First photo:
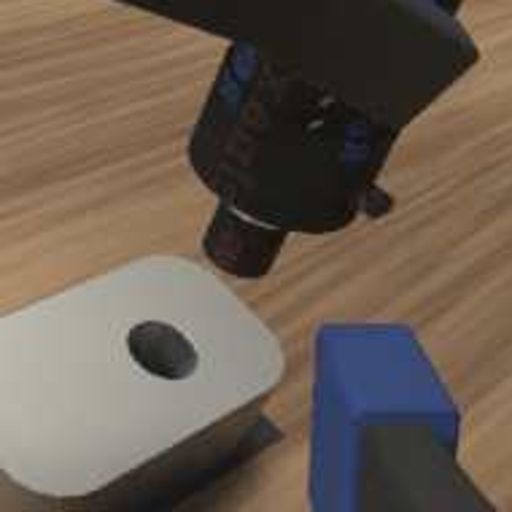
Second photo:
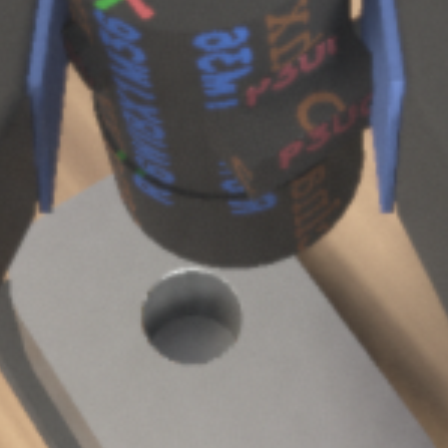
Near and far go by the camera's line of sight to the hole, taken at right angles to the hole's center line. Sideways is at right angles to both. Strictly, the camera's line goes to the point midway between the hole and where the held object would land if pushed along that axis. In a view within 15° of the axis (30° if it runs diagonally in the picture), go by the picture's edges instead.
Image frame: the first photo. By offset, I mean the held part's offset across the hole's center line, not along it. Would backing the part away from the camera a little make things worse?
No

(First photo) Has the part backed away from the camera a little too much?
No

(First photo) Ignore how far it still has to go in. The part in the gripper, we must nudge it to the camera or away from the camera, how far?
Away from the camera, 5 mm.

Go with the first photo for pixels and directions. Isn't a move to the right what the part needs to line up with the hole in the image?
No

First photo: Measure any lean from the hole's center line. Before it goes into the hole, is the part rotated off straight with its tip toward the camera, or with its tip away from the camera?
It's rotated with its tip toward the camera.

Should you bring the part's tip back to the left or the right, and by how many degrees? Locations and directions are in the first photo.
The left, 3°

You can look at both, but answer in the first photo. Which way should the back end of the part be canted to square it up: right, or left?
It should be canted right.

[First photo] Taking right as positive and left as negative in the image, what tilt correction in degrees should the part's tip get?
-3°
